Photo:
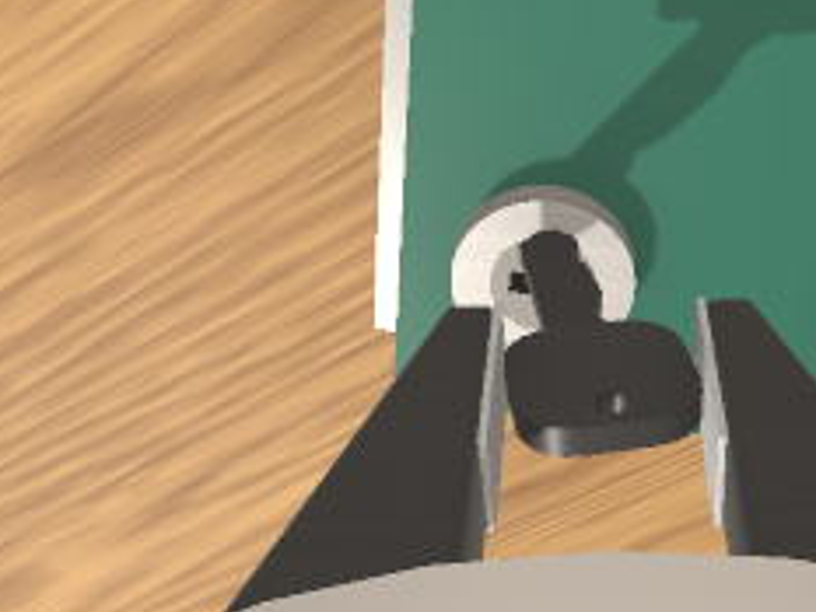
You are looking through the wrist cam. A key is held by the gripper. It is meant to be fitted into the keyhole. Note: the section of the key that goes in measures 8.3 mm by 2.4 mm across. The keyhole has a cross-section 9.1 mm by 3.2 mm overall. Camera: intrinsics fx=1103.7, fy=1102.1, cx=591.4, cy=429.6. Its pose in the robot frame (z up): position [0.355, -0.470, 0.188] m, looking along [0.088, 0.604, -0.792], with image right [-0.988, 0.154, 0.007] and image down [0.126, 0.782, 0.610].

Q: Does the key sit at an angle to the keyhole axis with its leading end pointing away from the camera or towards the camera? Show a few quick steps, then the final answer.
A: Leading end at (547, 238)
30 mm back along its center line: (591, 357)
If it were straight, that would be at (541, 369)
The difference has a component of 11.6 px towards the camera
At about 7.65 px/mm, that's 11.6 / 7.65 = 1.5 mm
Its rear end leans asin(1.5 / 30) = 3° that way, so its leading end points away from the camera
Answer: Away

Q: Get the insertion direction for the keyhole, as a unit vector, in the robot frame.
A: [0.00, 0.00, -1.00]

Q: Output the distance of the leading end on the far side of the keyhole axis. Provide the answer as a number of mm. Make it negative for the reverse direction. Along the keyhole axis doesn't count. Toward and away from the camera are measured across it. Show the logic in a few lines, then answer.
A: Leading end at (547, 238), keyhole at (543, 285)
Gap along the axis ≈ 0.4 mm
Pushed straight in, it lands at (547, 237)
Its miss has a component of 48.5 px towards the camera
Scale that way ≈ 6.69 px/mm
Offset = 48.5 / 6.69 = 7.2 mm
Answer: -7.2

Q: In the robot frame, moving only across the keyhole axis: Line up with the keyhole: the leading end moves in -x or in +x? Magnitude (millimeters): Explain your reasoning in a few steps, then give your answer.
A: Move right ≈ -0.3 mm, along [-0.97, 0.22, 0.00]
Move away from the camera ≈ 7.3 mm, along [0.22, 0.97, 0.00]
x: -0.3 × -0.97 + 7.3 × 0.22 = 1.9 mm
Answer: +x, 1.9 mm

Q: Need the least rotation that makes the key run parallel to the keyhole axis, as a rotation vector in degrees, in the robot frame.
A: [-1, 11, 0]

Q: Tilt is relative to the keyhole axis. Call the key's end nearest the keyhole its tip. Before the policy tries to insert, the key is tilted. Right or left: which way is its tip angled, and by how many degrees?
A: Left, 10 degrees

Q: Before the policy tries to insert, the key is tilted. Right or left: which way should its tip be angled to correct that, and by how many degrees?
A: Right, 10 degrees
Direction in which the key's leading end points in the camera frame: [-0.19, -0.57, 0.80]
